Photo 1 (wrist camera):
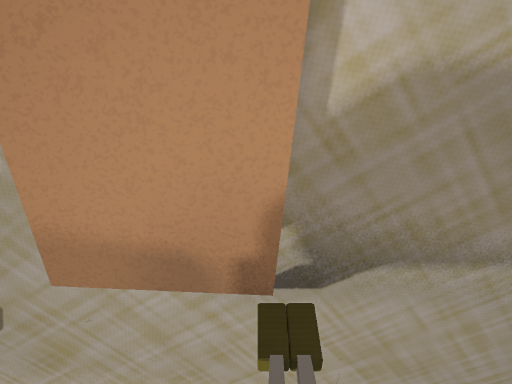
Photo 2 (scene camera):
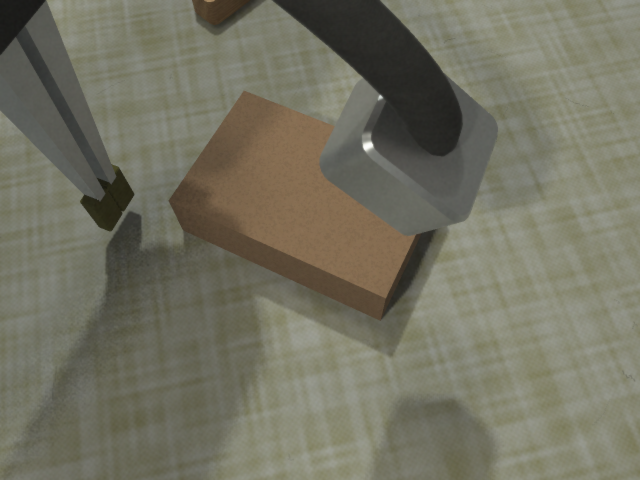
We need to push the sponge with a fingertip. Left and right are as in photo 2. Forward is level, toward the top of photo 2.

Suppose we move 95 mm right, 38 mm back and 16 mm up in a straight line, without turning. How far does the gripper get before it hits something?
About 25 mm
